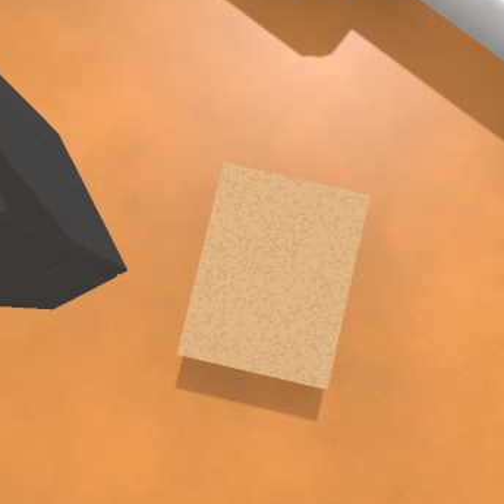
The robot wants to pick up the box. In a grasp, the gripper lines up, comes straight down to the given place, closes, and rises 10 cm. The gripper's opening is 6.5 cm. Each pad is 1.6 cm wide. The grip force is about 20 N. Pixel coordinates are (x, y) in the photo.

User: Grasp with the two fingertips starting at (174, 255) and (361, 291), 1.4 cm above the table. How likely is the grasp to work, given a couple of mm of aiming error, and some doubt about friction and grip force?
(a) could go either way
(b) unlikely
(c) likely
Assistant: c
